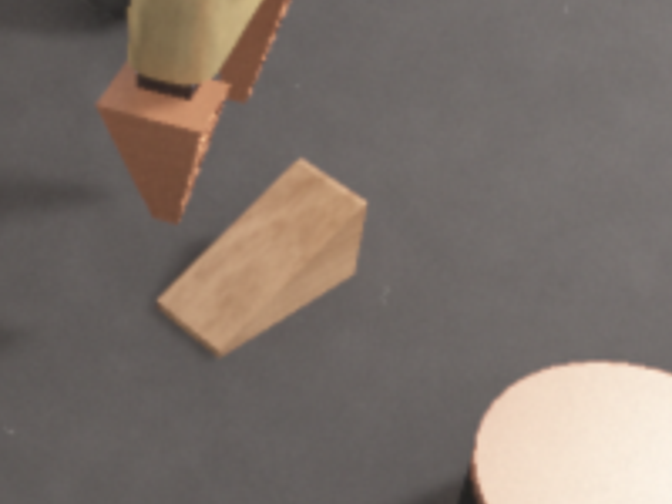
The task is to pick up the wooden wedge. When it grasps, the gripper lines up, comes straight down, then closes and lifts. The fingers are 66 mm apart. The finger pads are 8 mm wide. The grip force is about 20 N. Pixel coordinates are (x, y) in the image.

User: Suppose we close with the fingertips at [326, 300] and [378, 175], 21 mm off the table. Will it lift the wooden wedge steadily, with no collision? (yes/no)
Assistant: no
